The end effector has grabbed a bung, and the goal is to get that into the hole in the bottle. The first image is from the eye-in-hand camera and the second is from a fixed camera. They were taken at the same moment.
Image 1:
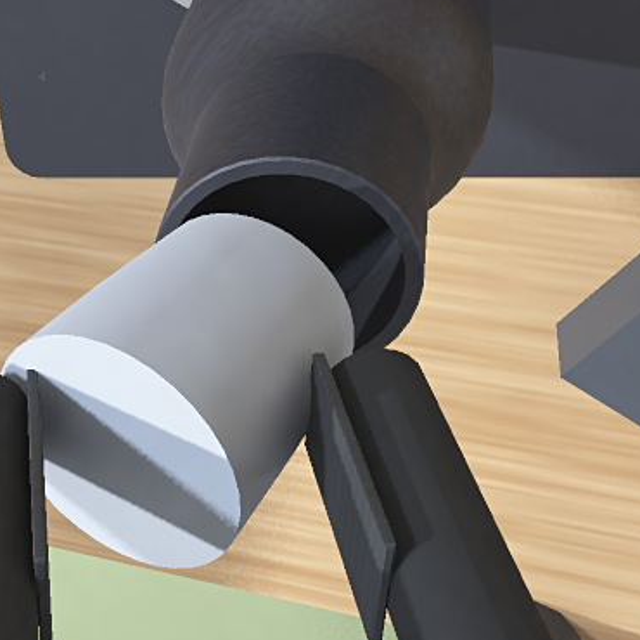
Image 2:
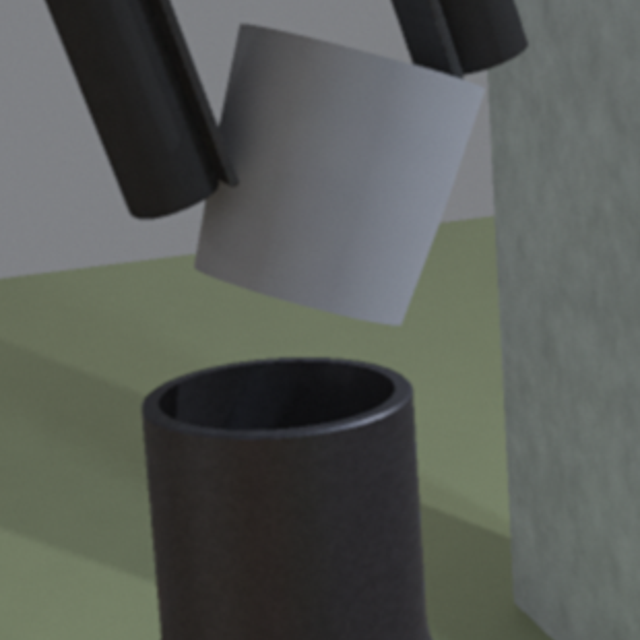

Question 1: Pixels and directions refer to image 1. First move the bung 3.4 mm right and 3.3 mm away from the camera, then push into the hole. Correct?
Not yet. Tilt the bung's back end 20.6° right and 5.1° toward the camera, pivoting on its leading end. Then make that move, and slide it straight in.
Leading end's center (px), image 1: (250, 308)
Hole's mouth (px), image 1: (283, 274)
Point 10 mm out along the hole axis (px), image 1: (274, 313)
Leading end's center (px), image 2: (297, 295)
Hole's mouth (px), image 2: (276, 393)
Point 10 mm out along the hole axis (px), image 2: (271, 325)
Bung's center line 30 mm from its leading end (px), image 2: (354, 86)
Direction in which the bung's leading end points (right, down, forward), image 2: [-0.26, 0.96, 0.04]
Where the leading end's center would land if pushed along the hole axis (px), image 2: (304, 397)
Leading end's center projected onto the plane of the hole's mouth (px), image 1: (264, 251)
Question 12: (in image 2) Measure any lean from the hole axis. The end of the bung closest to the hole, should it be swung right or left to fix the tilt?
It should be swung right.
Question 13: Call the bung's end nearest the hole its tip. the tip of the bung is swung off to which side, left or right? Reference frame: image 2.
left
